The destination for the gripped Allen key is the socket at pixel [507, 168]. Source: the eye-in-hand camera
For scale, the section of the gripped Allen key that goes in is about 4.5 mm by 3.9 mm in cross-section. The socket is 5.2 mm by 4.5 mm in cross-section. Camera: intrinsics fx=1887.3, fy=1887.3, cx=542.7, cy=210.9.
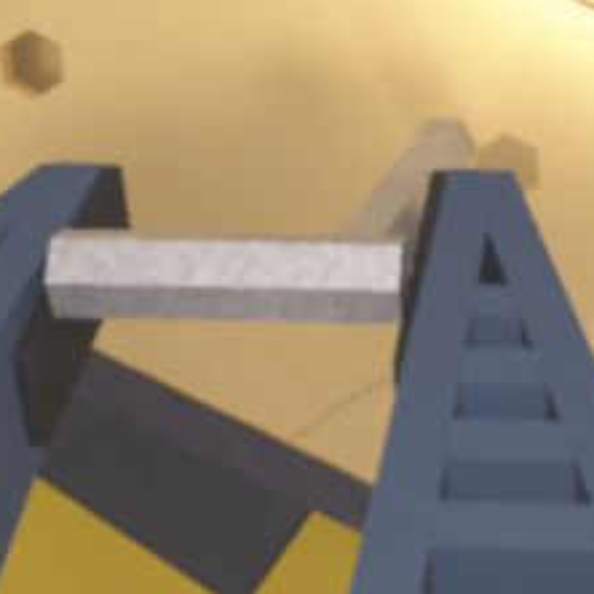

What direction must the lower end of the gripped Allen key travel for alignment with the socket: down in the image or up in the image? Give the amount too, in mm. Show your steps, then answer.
Tip at (445, 145), socket at (507, 168)
Gap along the axis ≈ 1.0 mm
Pushed straight in, it lands at (447, 143)
Its miss has a component of 25.0 px up in the image
Scale that way ≈ 13.82 px/mm
Offset = 25.0 / 13.82 = 1.8 mm
So: down, 1.8 mm
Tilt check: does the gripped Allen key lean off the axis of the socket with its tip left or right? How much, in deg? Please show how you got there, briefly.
Tip at (445, 145)
30 mm back along its center line: (390, 228)
If it were straight, that would be at (390, 228)
The difference has a component of 0.0 px left
At about 17.98 px/mm, that's 0.0 / 17.98 = 0.0 mm
Its rear end leans asin(0.0 / 30) = 0° that way
So: 0 deg
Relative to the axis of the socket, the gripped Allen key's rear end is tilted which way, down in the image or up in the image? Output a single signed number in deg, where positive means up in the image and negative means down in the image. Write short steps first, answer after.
Tip at (445, 145)
30 mm back along its center line: (390, 228)
If it were straight, that would be at (390, 228)
The difference has a component of 0.0 px down in the image
At about 17.72 px/mm, that's 0.0 / 17.72 = 0.0 mm
Its rear end leans asin(0.0 / 30) = 0° that way
So: 0
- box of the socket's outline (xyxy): [474, 134, 539, 202]
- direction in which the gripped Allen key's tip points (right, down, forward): [0.05, -0.19, 0.98]
